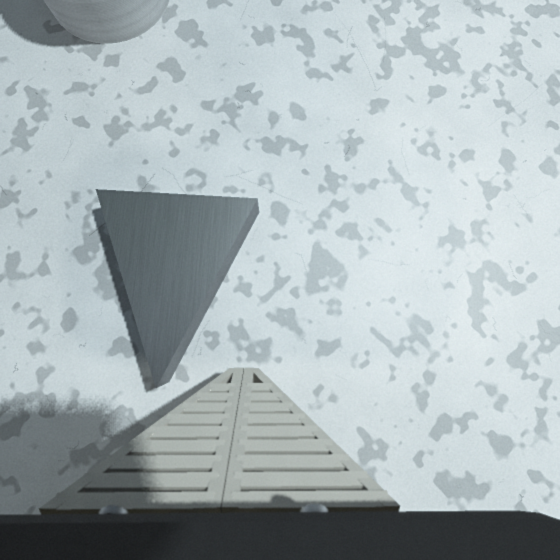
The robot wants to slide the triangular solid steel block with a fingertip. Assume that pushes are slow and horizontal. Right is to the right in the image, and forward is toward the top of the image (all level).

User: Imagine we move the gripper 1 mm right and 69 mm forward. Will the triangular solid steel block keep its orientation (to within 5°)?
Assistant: No

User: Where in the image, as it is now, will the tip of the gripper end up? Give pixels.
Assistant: (250, 181)

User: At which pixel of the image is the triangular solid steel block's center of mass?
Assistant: (176, 259)

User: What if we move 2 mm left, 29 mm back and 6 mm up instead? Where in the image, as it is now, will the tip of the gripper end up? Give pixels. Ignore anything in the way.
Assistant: (235, 472)

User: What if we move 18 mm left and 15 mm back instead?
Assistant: (188, 422)
